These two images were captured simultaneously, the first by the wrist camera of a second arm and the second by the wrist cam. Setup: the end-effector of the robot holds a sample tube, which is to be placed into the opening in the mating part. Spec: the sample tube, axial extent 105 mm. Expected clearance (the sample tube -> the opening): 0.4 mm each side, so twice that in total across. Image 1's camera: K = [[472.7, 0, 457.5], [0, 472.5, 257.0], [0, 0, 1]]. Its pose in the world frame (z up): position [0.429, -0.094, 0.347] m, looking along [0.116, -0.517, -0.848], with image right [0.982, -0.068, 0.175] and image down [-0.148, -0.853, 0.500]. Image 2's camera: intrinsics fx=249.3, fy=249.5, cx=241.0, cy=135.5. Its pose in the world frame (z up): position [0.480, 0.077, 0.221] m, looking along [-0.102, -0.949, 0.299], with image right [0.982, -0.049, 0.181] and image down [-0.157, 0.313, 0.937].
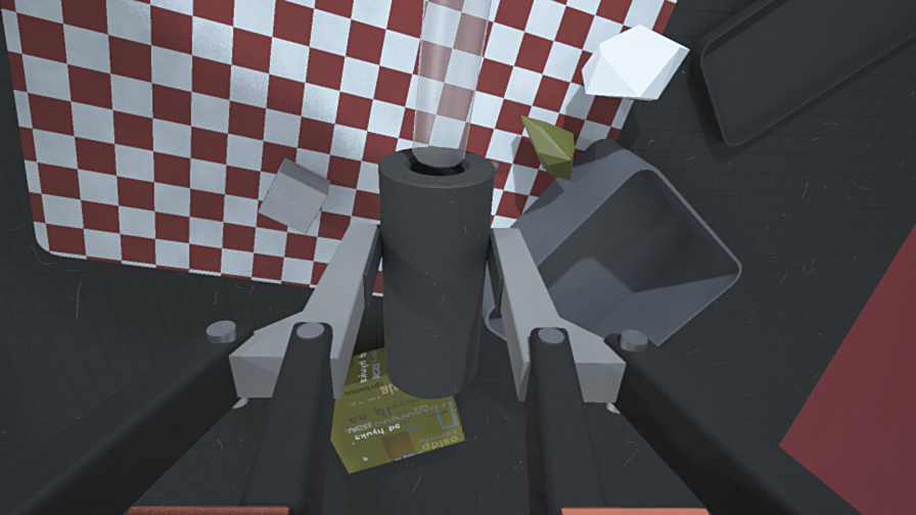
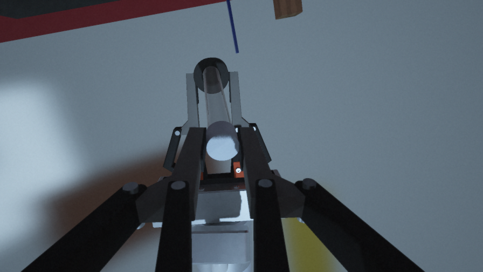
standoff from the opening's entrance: 1.9 mm
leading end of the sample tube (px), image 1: x=438, y=154
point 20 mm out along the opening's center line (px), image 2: x=210, y=78
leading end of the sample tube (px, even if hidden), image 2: x=211, y=73
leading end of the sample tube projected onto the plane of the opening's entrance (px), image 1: x=438, y=161
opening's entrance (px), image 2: x=211, y=76
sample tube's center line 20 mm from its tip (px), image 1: x=447, y=80
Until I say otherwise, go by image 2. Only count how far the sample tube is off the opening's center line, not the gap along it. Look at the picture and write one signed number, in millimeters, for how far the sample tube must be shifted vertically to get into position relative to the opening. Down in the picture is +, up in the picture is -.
+2.1 mm
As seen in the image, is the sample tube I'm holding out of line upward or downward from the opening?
upward
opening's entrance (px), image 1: x=437, y=164
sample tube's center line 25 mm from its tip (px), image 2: x=213, y=85
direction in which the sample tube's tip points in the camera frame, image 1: [-0.14, 0.68, 0.72]
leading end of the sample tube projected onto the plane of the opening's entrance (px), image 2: x=211, y=73
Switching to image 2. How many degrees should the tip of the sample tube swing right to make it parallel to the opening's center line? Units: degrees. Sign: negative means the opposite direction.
+5
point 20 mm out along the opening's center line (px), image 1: x=439, y=82
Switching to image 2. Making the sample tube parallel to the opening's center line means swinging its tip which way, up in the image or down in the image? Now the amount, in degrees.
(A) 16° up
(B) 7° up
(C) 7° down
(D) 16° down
D
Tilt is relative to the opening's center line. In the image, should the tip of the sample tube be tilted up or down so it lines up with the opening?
down
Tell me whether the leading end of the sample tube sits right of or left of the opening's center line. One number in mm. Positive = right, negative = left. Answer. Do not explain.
+0.1
